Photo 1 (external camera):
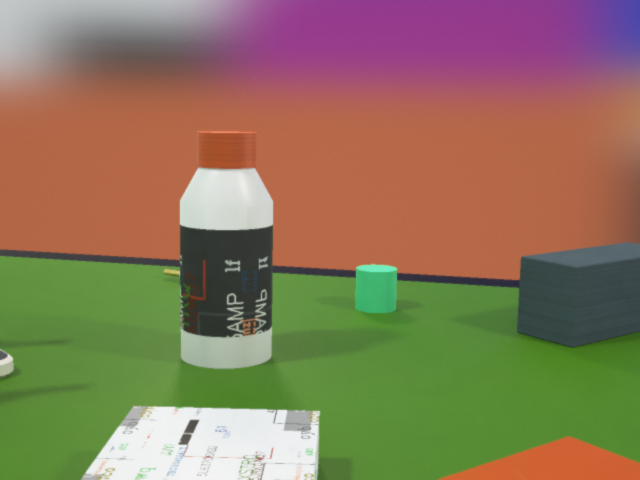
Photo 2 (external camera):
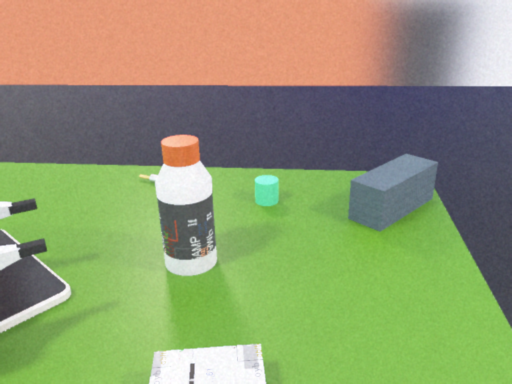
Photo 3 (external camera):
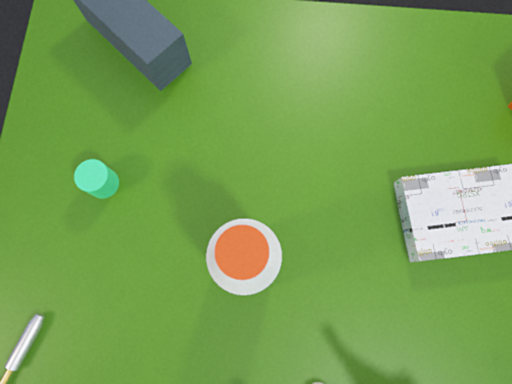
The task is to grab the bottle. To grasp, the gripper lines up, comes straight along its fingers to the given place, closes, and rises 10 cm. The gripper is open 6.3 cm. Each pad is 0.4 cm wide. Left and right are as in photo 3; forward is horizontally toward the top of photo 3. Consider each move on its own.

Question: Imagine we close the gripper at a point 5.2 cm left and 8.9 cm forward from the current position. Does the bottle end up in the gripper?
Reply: Yes

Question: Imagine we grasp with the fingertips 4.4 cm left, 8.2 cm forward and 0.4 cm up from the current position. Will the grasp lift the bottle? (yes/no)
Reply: no
